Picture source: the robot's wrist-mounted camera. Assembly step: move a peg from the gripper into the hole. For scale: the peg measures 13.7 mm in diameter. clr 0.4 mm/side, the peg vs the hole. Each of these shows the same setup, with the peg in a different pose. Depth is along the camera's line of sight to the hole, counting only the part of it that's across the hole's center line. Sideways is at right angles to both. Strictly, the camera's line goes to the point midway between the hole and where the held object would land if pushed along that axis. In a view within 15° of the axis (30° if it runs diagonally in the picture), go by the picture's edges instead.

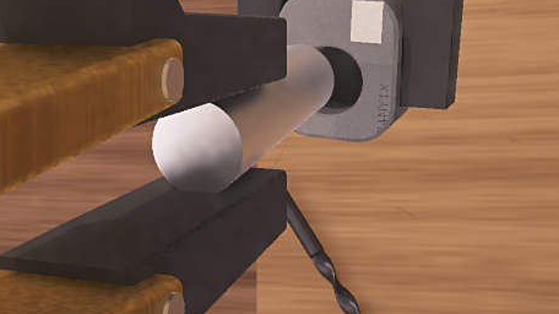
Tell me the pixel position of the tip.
[299, 79]

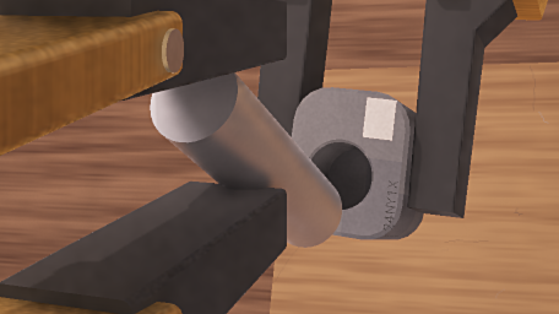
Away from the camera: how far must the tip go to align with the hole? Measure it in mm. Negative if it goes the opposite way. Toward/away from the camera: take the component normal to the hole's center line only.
2.3
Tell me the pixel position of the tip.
[307, 211]

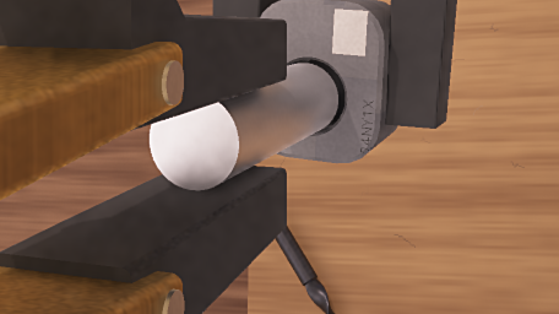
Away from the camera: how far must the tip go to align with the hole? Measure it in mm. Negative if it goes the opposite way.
-0.1
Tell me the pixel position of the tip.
[304, 98]

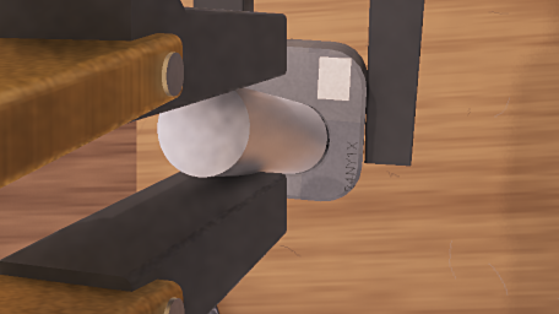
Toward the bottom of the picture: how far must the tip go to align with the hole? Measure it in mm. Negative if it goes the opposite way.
2.5
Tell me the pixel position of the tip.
[292, 137]

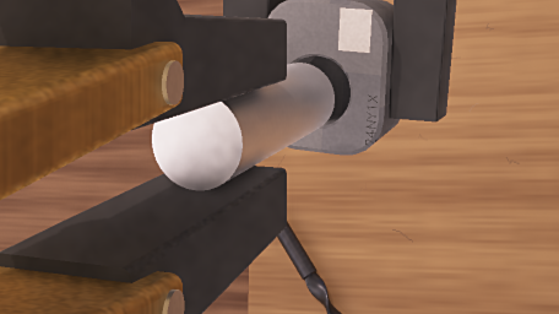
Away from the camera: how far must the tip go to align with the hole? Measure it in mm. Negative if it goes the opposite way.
0.0
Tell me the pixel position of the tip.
[300, 97]

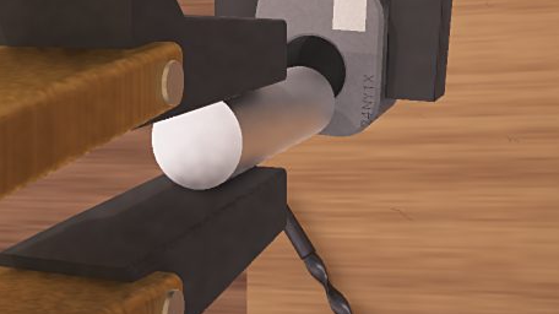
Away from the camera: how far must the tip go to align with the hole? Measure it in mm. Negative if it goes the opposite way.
-2.5
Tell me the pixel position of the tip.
[300, 101]
